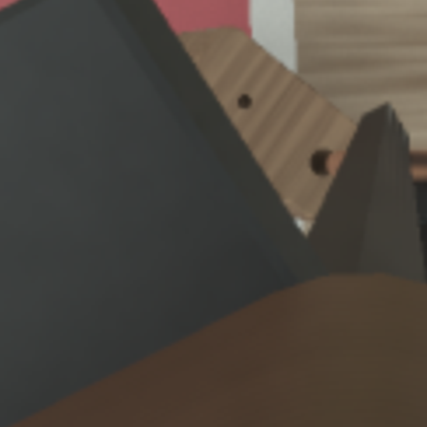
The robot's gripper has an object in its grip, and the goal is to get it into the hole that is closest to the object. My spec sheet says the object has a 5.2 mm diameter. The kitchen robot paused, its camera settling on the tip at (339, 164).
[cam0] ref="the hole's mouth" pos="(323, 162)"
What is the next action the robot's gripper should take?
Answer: Tilt the object's back end 3.4 deg down in the image, pivoting on its tip. Then push it straight in.

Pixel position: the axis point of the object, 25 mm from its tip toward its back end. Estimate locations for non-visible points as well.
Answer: (409, 165)

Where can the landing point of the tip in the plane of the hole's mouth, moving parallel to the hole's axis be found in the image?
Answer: (322, 162)

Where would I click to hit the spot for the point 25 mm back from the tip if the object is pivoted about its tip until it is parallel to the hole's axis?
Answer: (409, 174)

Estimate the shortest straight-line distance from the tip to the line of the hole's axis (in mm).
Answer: 0 mm
